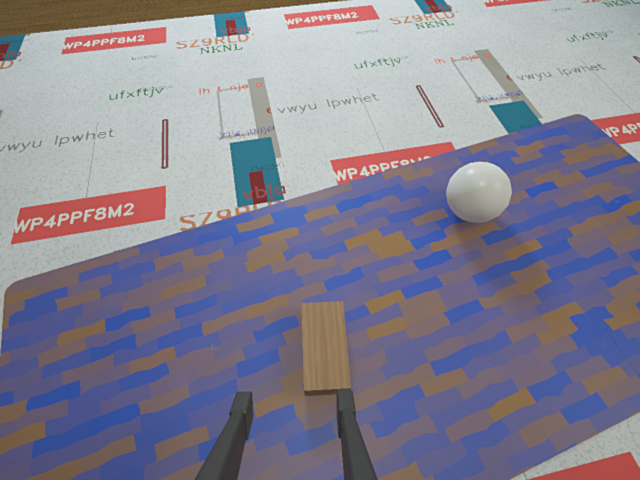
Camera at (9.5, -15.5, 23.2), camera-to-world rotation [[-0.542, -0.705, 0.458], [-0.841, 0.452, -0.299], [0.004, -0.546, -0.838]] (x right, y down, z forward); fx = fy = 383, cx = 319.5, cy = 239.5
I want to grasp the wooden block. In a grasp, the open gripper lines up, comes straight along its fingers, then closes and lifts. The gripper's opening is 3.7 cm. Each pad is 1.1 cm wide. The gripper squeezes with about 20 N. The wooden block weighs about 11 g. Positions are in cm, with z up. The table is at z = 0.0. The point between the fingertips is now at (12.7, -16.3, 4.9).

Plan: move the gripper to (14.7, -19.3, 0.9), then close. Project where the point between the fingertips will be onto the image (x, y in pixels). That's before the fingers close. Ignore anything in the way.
(325, 357)

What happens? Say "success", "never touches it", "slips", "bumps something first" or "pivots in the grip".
success

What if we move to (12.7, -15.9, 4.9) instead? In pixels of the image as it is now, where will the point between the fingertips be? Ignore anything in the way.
(286, 409)

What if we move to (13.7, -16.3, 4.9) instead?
(283, 383)

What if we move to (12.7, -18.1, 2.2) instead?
(327, 393)

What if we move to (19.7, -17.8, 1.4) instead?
(260, 298)

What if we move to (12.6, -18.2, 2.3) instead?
(330, 393)

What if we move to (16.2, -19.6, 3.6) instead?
(315, 315)
